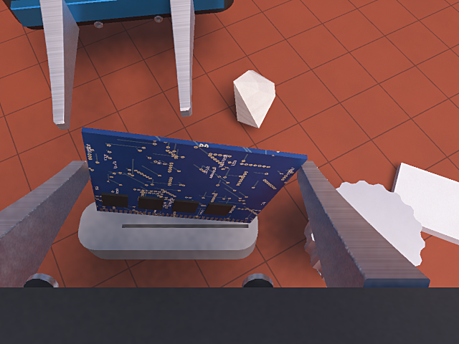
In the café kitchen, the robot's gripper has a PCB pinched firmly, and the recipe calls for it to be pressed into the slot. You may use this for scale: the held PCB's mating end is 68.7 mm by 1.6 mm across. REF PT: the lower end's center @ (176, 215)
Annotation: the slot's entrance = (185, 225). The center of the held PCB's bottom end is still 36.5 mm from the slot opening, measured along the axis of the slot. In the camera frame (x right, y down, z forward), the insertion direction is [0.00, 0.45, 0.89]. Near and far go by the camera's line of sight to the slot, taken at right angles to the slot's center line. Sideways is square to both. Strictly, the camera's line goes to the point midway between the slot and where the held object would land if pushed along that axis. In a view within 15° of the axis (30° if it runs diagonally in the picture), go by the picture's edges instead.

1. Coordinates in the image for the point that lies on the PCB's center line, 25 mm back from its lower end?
(184, 194)
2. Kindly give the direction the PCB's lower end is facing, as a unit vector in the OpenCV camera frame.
[-0.24, 0.43, 0.87]
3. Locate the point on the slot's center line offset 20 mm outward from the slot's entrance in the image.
(181, 213)
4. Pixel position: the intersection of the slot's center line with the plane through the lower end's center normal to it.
(177, 200)
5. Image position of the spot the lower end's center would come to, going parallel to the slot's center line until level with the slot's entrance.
(185, 239)
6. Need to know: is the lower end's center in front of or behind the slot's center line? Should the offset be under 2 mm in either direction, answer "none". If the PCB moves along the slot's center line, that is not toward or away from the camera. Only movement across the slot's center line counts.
In front
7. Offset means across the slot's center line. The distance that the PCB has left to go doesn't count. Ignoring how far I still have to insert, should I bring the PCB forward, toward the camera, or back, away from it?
I should bring it back.
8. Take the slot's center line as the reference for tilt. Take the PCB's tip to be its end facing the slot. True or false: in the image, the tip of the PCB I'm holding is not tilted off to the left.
False
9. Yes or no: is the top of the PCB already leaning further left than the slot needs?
no
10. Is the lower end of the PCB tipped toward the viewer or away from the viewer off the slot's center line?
Away
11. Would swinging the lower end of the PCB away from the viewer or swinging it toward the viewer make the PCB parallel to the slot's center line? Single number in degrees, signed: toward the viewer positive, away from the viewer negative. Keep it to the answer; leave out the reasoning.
5
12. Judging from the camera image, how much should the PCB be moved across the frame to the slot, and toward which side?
2 mm toward the right
